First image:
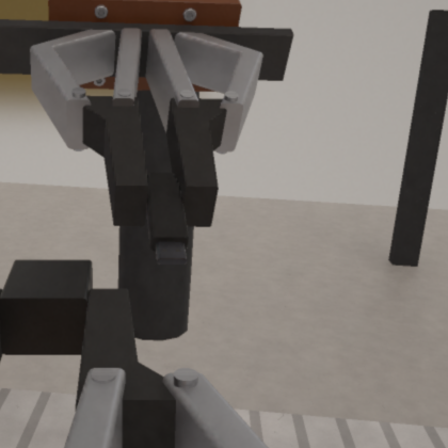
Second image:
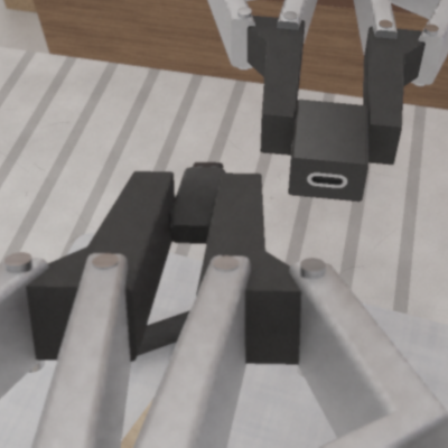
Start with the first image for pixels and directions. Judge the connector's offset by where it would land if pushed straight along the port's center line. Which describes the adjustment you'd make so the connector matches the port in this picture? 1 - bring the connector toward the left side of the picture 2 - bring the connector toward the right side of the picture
1

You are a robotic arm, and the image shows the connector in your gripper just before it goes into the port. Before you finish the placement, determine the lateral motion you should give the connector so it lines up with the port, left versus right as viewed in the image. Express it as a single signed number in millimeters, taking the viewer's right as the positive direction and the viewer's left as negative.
-31.7 mm

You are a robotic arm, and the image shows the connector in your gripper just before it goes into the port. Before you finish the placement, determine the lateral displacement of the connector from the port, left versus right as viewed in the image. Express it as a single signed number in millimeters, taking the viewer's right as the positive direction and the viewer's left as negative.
+31.7 mm

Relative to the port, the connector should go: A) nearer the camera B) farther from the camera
B

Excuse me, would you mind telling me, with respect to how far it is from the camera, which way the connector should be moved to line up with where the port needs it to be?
Farther from the camera

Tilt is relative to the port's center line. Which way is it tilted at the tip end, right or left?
right

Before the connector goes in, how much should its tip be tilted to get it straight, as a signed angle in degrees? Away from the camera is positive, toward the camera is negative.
-22°
